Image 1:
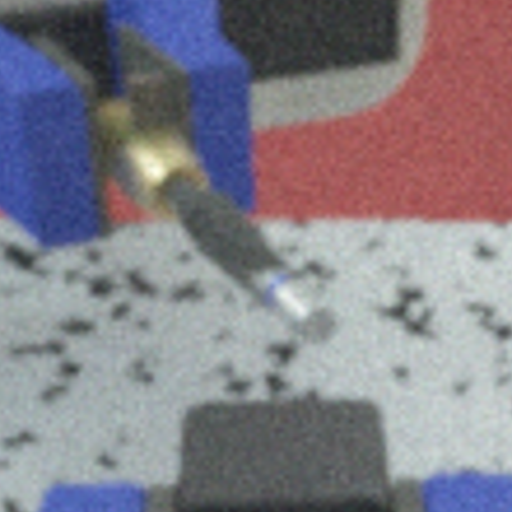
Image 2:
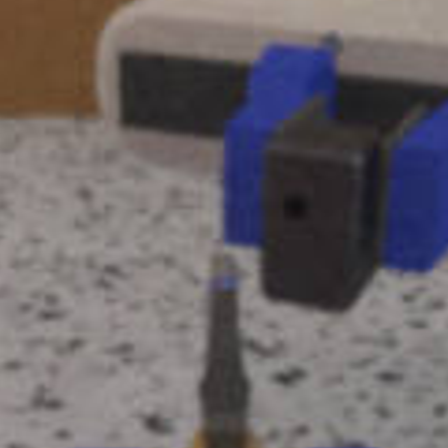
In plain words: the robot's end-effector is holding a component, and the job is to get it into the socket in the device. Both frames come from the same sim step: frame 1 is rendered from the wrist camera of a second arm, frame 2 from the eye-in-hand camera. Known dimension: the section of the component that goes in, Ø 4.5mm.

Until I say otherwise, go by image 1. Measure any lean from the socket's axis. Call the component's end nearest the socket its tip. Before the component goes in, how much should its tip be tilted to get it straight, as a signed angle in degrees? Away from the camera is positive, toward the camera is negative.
+5°
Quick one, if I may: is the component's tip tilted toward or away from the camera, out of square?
Toward
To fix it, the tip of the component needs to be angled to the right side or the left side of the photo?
It needs to be angled to the left side.
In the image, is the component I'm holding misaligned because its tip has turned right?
Yes
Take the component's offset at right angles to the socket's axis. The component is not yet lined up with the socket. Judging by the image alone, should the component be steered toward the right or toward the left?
Toward the left
